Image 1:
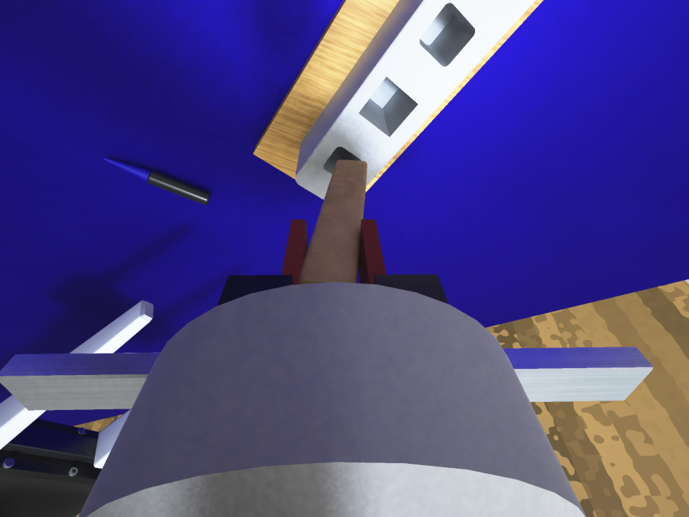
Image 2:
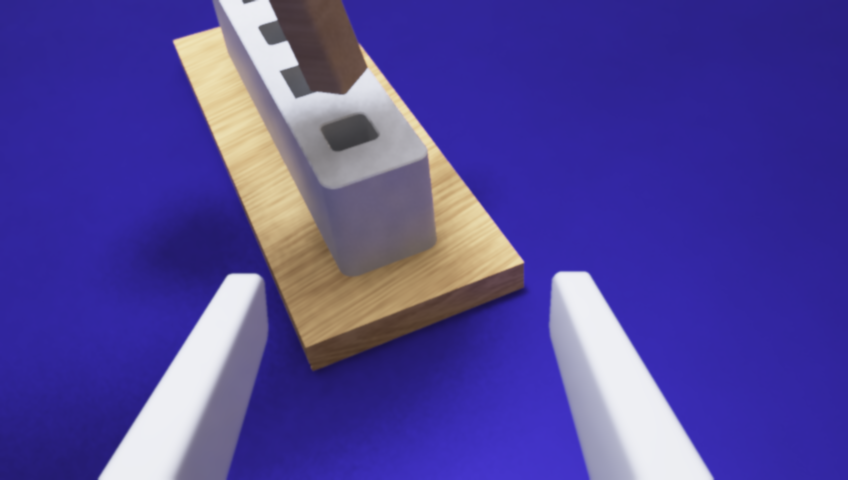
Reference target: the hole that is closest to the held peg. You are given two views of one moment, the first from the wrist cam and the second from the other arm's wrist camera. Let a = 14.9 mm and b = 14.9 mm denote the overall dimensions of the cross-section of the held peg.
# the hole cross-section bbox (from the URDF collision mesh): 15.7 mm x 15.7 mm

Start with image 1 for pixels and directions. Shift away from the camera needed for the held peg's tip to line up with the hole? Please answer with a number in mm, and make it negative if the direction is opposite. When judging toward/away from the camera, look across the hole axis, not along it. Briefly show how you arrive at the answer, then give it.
Image 1: leading end at (351, 174), hole at (342, 165)
Image 2: leading end at (339, 80), hole at (349, 131)
Let g be the gap along the axis, d the offset away from image 1's camera, and s the offset to the right in image 1
s ≈ 4.4 mm
In image 1 it looks 4.7 mm out along the axis: 0.48 g + 0.87 d - 0.02 s = 4.7
In image 2 it looks 15.9 mm out along the axis: 0.8 g - 0.36 d + 0.48 s = 15.9
Solving: g = 15.8 mm, d = -3.2 mm
=> 3.2

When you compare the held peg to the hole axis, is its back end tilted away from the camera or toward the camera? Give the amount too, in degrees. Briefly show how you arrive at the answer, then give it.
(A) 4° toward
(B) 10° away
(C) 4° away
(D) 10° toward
If it were straight, the held peg would be seen about 31° from end-on
It's seen about 21° from end-on
Its back end leans 31 - 21 = 10° toward the camera, so its leading end points away from the camera
=> D

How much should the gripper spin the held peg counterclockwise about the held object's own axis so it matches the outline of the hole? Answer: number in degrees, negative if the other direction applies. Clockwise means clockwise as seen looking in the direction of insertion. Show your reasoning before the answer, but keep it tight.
Across its leading end, its midline runs from (337, 174) to (364, 175)
Matched to the hole, that would run from (340, 166) to (361, 183)
So it's rolled about 36° counterclockwise
=> -36
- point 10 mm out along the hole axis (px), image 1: (342, 174)
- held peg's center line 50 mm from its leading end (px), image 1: (341, 224)
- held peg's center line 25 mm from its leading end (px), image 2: (309, 10)
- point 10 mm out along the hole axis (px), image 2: (344, 105)
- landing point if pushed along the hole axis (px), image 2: (347, 121)
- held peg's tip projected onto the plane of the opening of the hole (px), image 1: (350, 158)
